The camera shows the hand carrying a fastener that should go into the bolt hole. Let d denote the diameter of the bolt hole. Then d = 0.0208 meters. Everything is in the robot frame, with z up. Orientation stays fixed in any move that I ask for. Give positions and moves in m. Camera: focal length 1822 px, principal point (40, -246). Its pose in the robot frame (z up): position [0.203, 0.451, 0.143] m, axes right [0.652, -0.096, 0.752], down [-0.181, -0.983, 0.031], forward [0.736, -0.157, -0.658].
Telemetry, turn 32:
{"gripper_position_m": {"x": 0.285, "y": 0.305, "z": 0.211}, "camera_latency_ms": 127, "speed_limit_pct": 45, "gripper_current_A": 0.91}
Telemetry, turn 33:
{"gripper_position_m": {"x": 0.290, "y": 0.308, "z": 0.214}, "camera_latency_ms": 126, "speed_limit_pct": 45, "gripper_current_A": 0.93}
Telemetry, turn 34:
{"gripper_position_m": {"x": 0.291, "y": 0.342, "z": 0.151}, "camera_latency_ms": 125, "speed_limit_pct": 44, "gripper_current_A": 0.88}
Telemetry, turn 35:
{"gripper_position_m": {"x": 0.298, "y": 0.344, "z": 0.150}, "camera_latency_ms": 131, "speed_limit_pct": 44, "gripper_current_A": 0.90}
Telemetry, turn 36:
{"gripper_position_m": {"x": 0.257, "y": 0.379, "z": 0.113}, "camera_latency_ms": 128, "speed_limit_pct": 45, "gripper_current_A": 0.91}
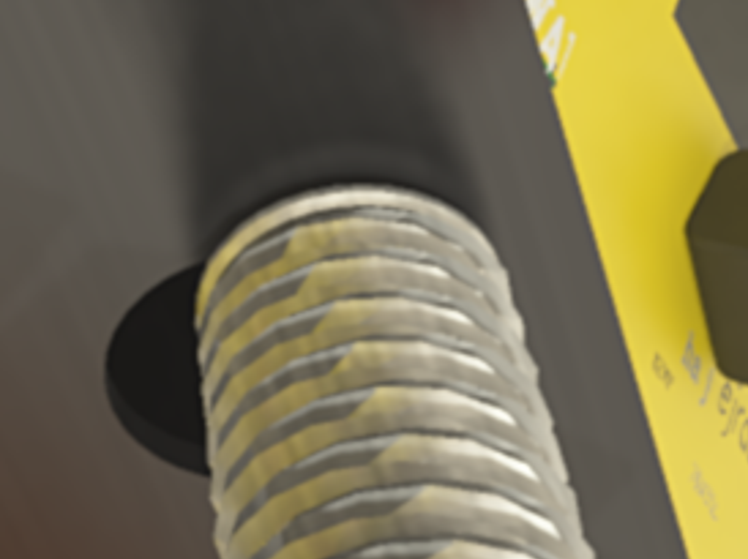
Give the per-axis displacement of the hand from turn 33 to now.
{"x": -0.033, "y": 0.071, "z": -0.101}

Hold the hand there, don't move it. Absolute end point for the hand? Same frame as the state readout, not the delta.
{"x": 0.257, "y": 0.379, "z": 0.113}

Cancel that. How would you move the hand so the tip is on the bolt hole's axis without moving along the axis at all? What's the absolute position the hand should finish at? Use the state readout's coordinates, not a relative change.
{"x": 0.255, "y": 0.373, "z": 0.107}

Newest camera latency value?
128 ms
